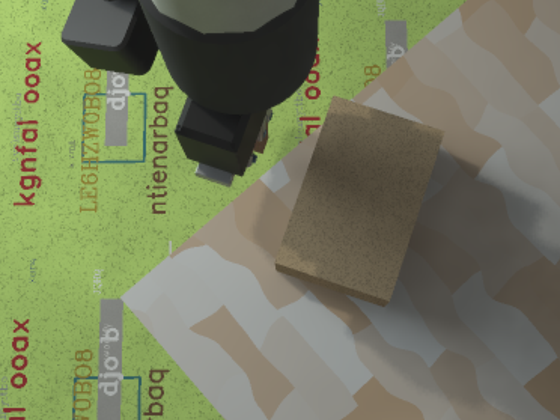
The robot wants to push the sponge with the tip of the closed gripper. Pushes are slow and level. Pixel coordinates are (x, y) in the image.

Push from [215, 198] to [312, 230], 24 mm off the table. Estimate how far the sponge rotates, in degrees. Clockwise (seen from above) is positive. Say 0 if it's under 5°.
-12

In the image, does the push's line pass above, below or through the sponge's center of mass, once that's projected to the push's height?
Below it

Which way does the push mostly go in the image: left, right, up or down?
right
